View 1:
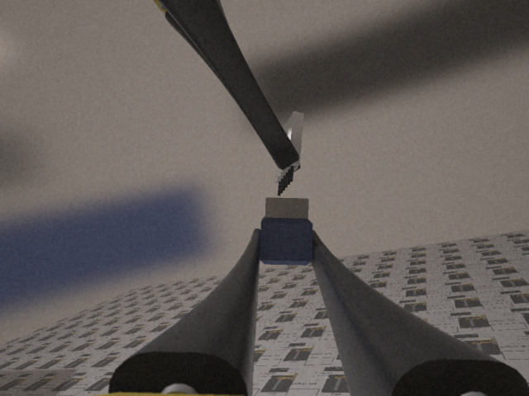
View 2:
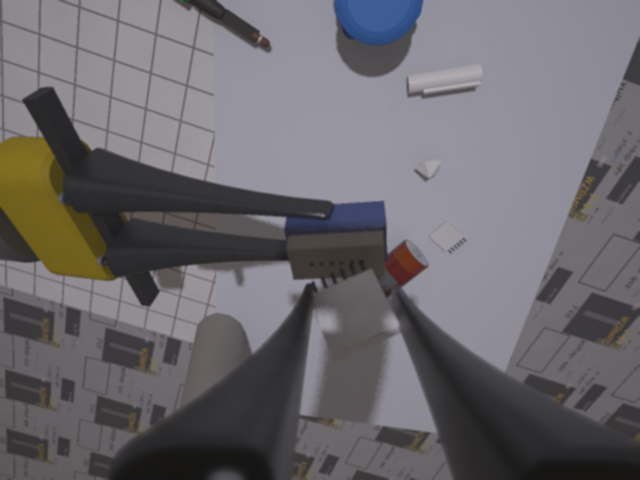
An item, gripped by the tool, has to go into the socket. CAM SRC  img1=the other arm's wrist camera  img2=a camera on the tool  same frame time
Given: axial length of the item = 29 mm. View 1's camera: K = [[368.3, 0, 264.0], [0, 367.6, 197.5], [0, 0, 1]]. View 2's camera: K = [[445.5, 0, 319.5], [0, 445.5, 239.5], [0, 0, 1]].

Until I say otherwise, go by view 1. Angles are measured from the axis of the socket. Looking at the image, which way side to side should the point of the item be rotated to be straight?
Right

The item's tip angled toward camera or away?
toward

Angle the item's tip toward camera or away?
away

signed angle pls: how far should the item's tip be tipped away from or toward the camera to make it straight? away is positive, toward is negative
+18°
